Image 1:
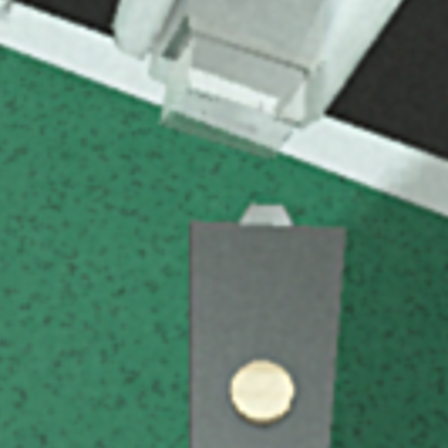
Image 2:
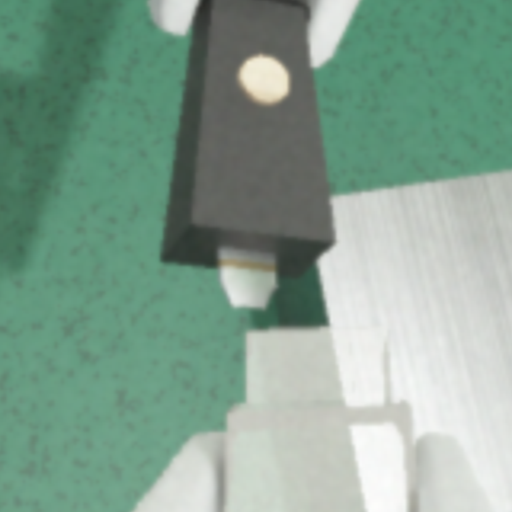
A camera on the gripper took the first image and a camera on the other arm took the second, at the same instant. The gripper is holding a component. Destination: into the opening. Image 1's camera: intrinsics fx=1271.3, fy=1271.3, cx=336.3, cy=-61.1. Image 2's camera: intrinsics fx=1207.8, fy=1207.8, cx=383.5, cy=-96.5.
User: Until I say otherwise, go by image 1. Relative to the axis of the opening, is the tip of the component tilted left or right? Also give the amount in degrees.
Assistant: left, 0.1°
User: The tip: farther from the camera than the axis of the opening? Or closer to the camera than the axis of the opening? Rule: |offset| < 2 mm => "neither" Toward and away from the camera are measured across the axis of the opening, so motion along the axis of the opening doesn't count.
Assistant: farther
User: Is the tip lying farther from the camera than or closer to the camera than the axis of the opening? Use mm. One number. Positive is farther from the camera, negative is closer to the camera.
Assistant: 6.9
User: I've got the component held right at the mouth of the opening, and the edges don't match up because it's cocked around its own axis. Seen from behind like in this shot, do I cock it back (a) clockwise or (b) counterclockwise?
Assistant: a
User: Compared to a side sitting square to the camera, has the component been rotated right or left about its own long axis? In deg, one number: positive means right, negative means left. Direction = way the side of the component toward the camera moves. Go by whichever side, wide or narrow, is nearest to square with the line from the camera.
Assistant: 1.9
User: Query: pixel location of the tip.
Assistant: (267, 206)
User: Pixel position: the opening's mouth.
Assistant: (232, 123)
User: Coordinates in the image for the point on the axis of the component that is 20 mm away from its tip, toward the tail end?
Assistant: (259, 398)
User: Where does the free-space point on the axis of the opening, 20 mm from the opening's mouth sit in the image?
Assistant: (219, 304)
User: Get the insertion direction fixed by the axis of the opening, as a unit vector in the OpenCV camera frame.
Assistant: [-0.01, -0.67, 0.75]
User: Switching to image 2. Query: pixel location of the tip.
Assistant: (247, 307)
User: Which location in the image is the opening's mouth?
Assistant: (316, 339)
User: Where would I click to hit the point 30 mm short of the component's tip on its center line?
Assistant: (248, 33)
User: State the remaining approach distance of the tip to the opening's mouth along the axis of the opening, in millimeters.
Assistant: 4.6 mm
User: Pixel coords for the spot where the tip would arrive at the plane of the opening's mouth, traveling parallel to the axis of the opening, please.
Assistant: (246, 358)
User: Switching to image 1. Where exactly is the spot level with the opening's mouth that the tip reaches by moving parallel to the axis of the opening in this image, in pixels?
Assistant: (268, 169)
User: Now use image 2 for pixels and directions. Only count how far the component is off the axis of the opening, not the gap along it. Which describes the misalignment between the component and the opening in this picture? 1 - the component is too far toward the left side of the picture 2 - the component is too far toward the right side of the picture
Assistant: 1
